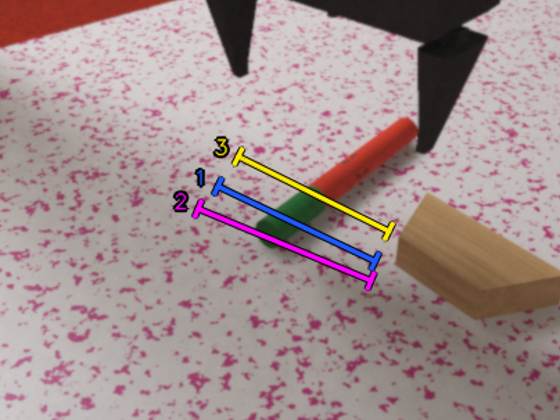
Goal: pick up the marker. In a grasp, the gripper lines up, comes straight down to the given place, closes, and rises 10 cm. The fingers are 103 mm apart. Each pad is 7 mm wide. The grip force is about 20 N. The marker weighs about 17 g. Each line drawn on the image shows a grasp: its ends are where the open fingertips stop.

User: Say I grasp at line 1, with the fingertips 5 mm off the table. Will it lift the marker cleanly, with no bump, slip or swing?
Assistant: Yes.
